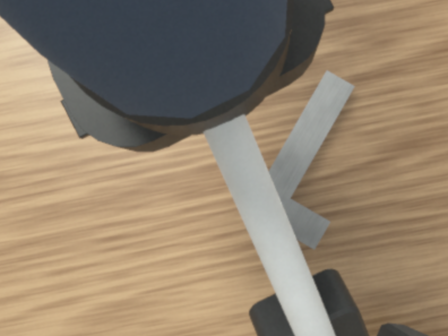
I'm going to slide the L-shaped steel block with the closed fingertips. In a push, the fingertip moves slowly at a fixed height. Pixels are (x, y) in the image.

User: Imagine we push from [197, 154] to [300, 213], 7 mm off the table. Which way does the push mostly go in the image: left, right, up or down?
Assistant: right

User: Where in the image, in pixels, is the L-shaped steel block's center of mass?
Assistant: [300, 165]

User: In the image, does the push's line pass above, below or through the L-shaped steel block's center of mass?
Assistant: Below it

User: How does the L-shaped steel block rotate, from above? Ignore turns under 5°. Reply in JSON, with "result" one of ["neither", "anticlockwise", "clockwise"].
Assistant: {"result": "anticlockwise"}
